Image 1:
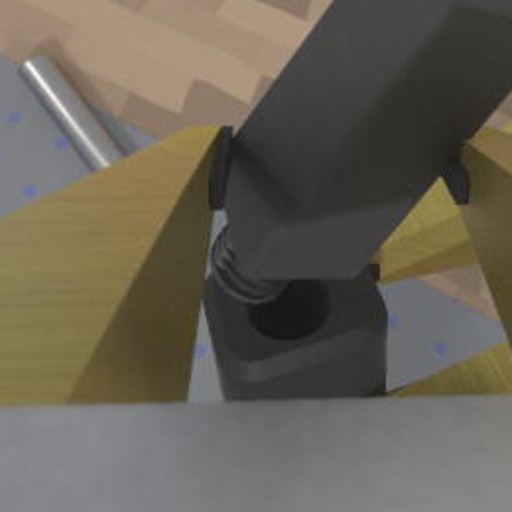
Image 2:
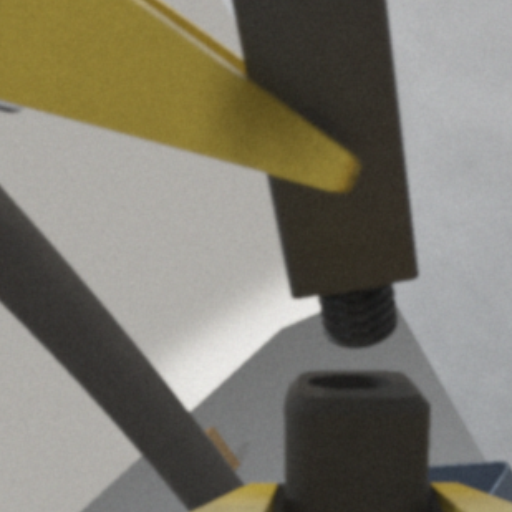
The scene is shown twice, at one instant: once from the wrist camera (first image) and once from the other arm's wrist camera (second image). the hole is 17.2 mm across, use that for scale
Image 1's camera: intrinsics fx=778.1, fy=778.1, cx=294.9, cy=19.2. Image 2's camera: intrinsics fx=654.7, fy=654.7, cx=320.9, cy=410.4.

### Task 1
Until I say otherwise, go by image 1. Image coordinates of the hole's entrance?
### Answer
(288, 300)

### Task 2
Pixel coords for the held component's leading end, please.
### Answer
(246, 267)

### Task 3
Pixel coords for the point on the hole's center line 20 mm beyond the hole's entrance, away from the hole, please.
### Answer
(281, 234)

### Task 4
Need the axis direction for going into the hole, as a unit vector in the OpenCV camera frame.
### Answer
[0.05, 0.81, 0.58]

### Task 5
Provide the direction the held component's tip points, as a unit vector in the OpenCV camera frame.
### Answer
[-0.46, 0.71, 0.54]

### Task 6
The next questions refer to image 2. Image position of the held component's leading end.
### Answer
(361, 327)

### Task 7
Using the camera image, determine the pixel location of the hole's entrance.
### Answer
(349, 381)

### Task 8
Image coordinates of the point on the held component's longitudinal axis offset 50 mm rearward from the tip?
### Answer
(320, 71)

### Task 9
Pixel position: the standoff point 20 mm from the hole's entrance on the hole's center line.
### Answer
(350, 281)

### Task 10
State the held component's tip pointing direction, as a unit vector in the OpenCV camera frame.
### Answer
[0.17, 0.73, 0.66]

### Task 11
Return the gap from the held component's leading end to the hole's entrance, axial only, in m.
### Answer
0.010 m

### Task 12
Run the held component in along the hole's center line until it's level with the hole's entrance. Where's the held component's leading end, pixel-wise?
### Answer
(360, 375)

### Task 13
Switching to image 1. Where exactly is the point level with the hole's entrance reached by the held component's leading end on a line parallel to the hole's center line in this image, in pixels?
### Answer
(251, 299)

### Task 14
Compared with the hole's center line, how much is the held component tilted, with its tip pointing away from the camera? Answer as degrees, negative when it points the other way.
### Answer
6

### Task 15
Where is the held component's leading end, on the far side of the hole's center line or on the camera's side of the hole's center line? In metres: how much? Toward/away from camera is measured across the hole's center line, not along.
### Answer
Far side, 0.001 m

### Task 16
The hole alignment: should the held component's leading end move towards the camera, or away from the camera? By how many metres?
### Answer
Towards, 0.001 m

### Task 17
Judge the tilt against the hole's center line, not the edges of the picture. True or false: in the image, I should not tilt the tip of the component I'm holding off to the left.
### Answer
True

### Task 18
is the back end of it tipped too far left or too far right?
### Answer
right

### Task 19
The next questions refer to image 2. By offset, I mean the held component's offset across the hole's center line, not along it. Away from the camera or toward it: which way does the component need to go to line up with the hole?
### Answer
toward

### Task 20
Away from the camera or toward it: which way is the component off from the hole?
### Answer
away
